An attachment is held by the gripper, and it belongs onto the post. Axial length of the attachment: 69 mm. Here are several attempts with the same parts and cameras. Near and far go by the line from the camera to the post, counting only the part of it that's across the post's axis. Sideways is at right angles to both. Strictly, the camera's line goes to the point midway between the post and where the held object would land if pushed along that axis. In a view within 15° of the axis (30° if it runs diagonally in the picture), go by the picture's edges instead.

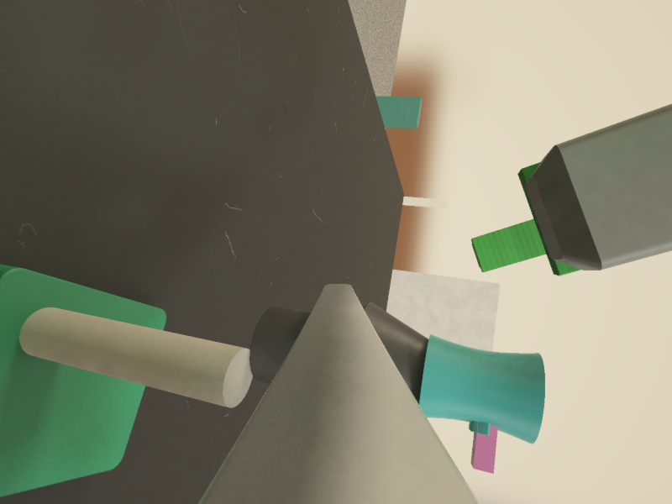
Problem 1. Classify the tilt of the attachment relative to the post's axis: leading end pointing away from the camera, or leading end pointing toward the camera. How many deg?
0°
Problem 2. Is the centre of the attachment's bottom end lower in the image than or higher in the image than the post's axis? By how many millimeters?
Higher, 10 mm
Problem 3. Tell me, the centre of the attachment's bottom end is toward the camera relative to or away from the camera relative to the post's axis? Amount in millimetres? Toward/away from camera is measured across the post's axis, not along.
Away, 11 mm
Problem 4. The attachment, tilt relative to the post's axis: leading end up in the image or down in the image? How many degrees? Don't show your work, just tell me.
0°
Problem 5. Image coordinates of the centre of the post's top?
(239, 377)

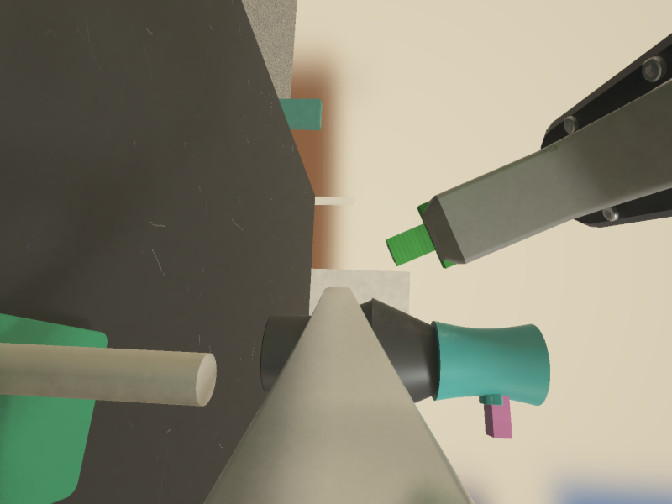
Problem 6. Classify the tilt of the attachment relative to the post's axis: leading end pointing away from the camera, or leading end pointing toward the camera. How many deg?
0°
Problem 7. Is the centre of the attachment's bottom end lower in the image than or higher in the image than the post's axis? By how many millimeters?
Higher, 8 mm
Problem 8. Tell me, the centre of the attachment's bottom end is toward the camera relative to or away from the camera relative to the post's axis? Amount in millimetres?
Toward, 6 mm
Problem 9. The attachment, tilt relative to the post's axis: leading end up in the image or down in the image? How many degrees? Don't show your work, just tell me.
0°
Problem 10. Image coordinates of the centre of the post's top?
(206, 379)

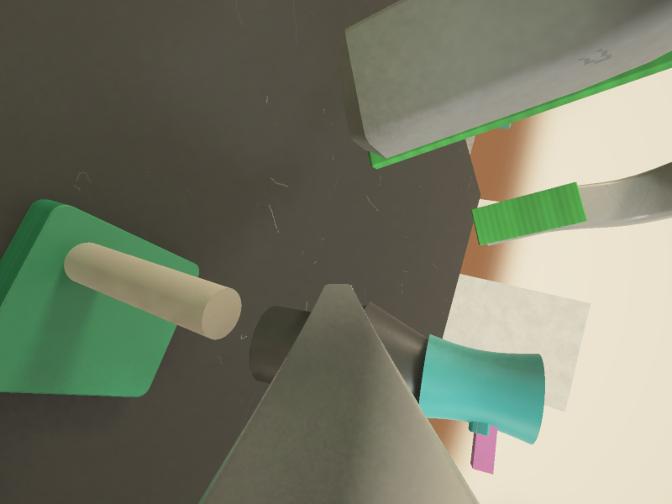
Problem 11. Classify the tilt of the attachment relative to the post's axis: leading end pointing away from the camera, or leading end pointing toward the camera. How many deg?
Toward, 9°
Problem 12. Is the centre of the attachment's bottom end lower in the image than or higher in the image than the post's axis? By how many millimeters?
Lower, 3 mm
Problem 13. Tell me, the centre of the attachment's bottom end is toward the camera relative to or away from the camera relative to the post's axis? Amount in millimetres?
Away, 11 mm
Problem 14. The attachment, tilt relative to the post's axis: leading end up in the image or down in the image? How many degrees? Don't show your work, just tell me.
Down, 8°
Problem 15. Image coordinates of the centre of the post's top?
(222, 313)
